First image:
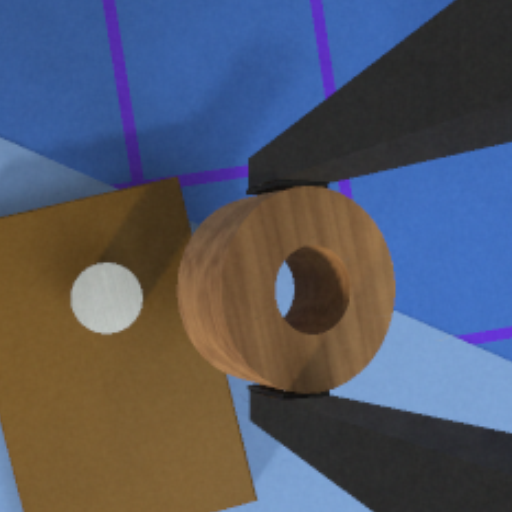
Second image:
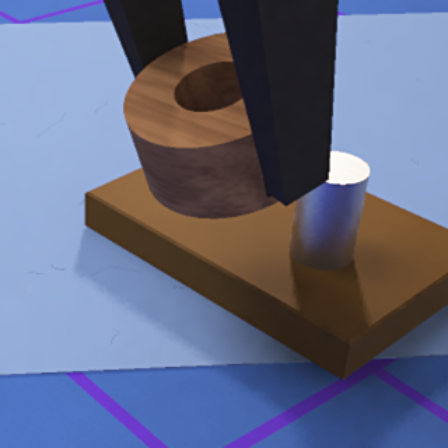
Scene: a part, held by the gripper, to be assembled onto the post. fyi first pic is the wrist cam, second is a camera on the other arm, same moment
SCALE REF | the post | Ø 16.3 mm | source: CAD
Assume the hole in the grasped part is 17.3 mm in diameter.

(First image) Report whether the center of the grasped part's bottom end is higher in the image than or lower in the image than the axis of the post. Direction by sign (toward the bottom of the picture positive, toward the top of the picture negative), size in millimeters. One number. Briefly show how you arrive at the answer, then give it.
Leading end at (260, 288), post at (106, 298)
Gap along the axis ≈ 12.0 mm
Pushed straight on, it lands at (251, 288)
Its miss has a component of 9.3 px toward the top of the picture
Scale that way ≈ 4.29 px/mm
Offset = 9.3 / 4.29 = 2.2 mm
Answer: -2.2
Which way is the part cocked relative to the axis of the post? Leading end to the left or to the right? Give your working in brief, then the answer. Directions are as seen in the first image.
Leading end at (260, 288)
20 mm back along its center line: (313, 289)
If it were straight, that would be at (279, 289)
The difference has a component of 35.9 px to the right
At about 5.17 px/mm, that's 35.9 / 5.17 = 6.9 mm
Its tail end leans asin(6.9 / 20) = 20° that way, so its leading end points to the left
Answer: left
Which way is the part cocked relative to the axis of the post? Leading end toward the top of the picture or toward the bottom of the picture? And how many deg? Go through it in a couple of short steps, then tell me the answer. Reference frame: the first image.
Leading end at (260, 288)
20 mm back along its center line: (313, 289)
If it were straight, that would be at (279, 289)
The difference has a component of 0.8 px toward the bottom of the picture
At about 5.24 px/mm, that's 0.8 / 5.24 = 0.2 mm
Its tail end leans asin(0.2 / 20) = 1° that way, so its leading end points toward the top of the picture
Answer: 1 deg up
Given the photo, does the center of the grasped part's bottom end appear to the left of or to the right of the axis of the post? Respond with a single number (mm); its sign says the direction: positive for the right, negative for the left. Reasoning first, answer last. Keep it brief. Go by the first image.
Leading end at (260, 288), post at (106, 298)
Gap along the axis ≈ 12.0 mm
Pushed straight on, it lands at (251, 288)
Its miss has a component of 144.8 px to the right
Scale that way ≈ 4.31 px/mm
Offset = 144.8 / 4.31 = 33.6 mm
Answer: 33.6
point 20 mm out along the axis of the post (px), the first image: (102, 299)
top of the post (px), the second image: (335, 167)
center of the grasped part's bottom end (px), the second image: (232, 157)
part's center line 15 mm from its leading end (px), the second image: (218, 105)
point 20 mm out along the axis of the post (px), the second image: (348, 92)
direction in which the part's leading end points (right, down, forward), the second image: [0.31, 0.69, 0.66]
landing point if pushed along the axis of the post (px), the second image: (227, 203)
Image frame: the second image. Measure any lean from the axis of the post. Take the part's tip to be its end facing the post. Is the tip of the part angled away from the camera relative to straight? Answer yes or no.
yes
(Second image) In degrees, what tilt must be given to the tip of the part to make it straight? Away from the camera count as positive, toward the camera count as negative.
-13°
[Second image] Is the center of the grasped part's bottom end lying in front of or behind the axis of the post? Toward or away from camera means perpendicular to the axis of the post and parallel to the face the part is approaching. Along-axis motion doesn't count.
in front
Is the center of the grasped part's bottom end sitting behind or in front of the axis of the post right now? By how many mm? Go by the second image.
23.9 mm in front
